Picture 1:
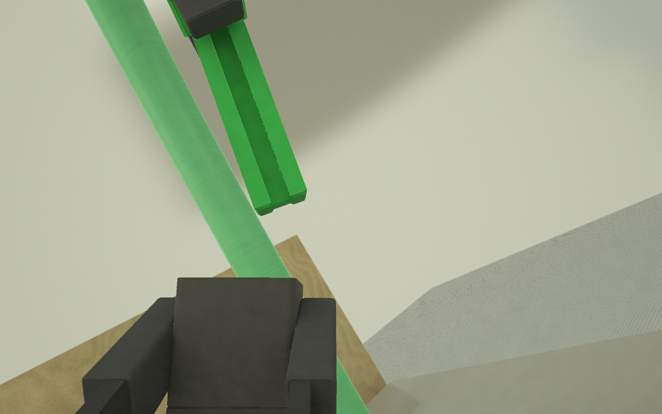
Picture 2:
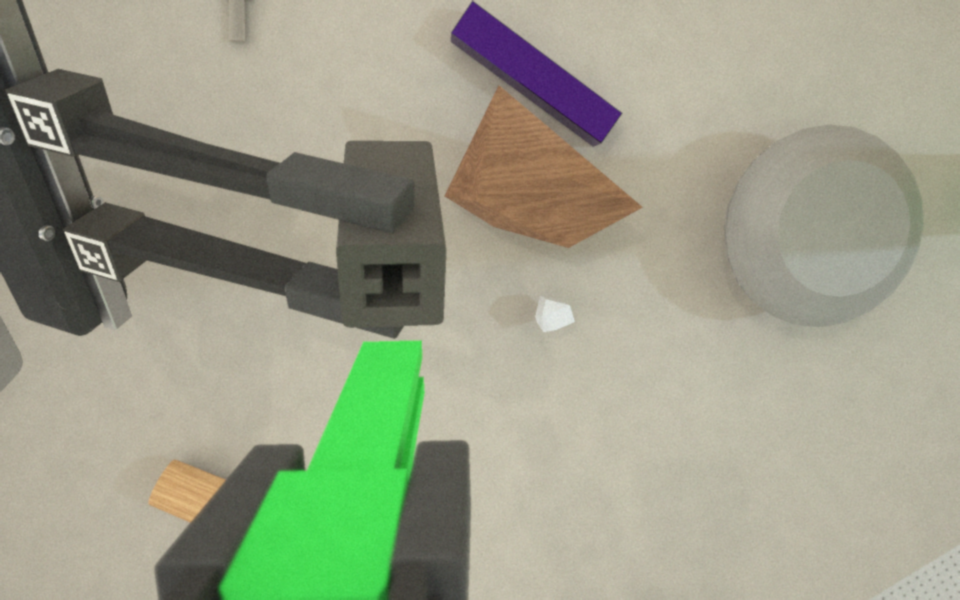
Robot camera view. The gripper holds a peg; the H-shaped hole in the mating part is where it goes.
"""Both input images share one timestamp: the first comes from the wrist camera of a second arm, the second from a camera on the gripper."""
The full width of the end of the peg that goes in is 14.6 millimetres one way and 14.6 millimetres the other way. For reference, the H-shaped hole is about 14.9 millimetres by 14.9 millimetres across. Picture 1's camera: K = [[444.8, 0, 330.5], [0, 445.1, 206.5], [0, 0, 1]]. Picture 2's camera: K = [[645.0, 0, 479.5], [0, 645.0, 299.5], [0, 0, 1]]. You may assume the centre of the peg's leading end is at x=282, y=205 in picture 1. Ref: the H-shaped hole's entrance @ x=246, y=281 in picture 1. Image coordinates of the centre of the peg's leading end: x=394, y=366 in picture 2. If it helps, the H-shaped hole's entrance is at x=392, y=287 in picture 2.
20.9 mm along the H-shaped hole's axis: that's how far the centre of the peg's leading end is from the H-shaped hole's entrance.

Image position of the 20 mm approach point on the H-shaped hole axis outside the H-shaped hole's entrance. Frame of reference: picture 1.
x=250, y=208

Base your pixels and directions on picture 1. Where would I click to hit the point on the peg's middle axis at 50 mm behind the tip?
x=222, y=43

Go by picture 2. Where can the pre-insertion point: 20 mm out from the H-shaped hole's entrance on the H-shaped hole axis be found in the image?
x=394, y=338

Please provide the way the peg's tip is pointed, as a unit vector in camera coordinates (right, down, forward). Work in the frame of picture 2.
[0.00, -0.33, 0.95]

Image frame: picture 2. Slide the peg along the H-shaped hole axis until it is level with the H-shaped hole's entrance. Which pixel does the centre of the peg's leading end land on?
x=393, y=312

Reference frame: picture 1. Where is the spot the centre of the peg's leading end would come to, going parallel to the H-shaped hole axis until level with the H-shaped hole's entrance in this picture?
x=280, y=282

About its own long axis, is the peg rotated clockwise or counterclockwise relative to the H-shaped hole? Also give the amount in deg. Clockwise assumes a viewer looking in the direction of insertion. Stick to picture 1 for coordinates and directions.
counterclockwise, 4.0°

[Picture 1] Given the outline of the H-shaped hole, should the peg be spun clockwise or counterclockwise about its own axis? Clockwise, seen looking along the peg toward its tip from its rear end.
clockwise

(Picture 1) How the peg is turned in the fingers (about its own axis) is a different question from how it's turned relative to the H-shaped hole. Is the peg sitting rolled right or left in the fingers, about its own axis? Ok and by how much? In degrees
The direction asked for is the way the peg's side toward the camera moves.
0.0°

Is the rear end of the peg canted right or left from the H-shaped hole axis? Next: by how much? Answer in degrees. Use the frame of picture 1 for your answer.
left, 21.7°

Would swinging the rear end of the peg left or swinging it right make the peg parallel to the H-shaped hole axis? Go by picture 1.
right

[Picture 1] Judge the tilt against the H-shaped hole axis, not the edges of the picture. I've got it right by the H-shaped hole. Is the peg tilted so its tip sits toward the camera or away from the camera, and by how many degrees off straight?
Tip away from the camera, 4.7°

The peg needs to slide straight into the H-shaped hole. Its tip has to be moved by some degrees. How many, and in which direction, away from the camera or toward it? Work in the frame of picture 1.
4.7 degrees, toward the camera.

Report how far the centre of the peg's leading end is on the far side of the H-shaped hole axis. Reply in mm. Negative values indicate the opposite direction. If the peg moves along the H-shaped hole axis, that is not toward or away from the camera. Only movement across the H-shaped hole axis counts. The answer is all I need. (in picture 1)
-1.4

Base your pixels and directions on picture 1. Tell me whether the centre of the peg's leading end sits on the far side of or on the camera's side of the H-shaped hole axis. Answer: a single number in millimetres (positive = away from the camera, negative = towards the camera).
-1.4

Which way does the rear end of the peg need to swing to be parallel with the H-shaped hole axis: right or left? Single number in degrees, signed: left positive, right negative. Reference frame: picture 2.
-7.7
